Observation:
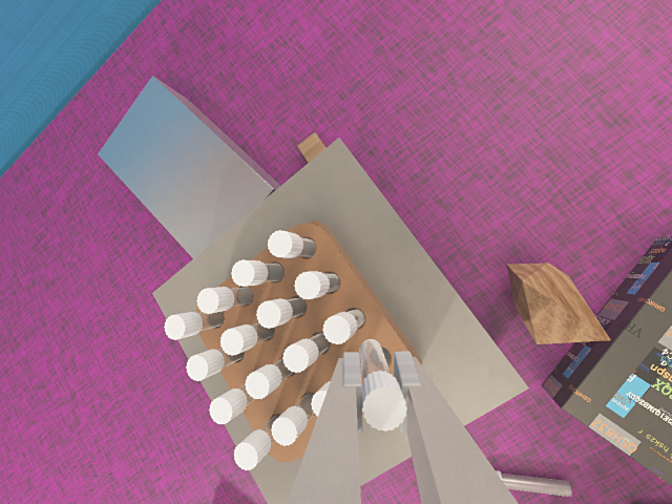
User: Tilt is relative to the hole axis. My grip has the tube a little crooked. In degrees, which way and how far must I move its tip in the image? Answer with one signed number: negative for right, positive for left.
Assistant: -14.1°

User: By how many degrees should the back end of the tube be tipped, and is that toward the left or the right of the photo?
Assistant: 14.1°, toward the left.

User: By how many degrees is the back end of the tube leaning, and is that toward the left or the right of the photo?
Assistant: 14.1°, toward the right.

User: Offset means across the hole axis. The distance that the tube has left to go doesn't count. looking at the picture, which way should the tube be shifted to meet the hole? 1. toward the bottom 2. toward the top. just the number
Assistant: 1

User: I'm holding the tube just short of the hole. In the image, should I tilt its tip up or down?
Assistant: Down

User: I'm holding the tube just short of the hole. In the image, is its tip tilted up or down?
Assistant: Up

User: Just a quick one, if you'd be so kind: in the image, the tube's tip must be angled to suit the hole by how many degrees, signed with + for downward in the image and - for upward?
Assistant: +2.9°
